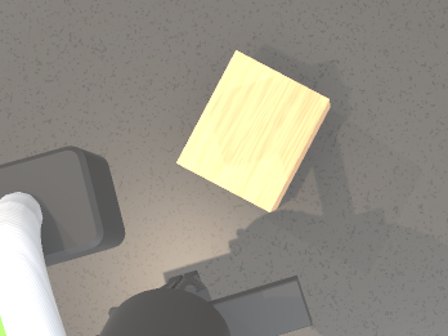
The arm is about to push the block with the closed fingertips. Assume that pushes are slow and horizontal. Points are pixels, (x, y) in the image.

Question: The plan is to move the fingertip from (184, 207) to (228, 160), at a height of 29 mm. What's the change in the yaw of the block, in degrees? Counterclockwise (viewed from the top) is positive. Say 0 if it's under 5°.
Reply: 0
